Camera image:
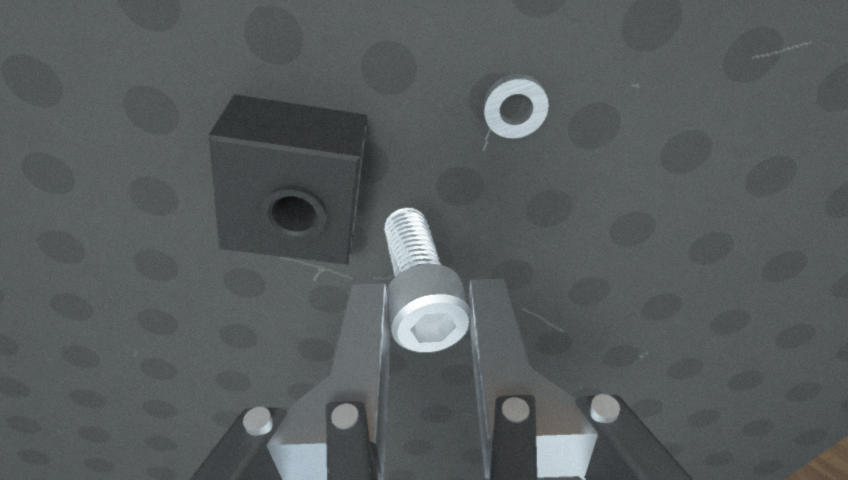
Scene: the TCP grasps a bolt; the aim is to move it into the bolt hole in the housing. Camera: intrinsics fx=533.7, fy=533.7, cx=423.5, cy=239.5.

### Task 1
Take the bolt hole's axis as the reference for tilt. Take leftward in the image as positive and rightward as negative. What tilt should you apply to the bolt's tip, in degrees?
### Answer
-10°

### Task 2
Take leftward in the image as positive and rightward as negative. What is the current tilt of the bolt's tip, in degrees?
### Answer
10°

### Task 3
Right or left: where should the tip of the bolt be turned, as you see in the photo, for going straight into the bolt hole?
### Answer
right

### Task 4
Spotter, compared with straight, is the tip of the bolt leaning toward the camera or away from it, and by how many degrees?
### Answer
Away from the camera, 2°

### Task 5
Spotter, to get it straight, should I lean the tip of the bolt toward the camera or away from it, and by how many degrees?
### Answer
Toward the camera, 2°

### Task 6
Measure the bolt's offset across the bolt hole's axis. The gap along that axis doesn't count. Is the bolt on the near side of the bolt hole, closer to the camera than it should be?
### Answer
Yes

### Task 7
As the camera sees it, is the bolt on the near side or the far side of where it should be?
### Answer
the near side

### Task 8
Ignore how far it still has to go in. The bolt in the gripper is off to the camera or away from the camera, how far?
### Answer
To the camera, 9 mm.

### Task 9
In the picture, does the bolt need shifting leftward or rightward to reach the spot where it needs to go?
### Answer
It needs shifting leftward.

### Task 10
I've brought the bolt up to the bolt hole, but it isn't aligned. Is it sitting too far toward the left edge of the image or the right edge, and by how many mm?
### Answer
The right edge, 31 mm
